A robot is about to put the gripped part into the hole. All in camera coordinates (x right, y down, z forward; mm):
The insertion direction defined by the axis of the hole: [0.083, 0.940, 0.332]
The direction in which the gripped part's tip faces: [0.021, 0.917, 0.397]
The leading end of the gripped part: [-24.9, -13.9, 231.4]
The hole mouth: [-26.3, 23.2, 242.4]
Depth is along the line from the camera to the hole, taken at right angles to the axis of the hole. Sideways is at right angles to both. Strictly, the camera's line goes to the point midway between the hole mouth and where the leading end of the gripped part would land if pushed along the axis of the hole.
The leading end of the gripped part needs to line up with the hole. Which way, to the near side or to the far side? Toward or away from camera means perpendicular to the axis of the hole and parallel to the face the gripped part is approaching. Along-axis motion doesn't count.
Near side
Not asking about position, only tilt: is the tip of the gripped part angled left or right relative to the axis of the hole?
Left
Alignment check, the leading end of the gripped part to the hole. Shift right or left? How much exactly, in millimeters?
Left, 4.9 mm
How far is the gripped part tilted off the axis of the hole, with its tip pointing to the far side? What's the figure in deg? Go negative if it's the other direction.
4
